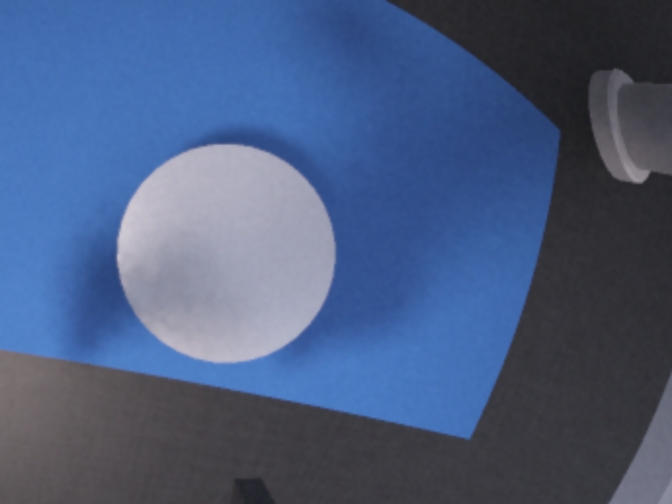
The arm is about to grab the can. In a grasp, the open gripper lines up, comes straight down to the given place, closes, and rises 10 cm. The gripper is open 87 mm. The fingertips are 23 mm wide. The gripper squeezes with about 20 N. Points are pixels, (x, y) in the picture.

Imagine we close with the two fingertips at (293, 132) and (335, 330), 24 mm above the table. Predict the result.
It slips out as the fingers close.
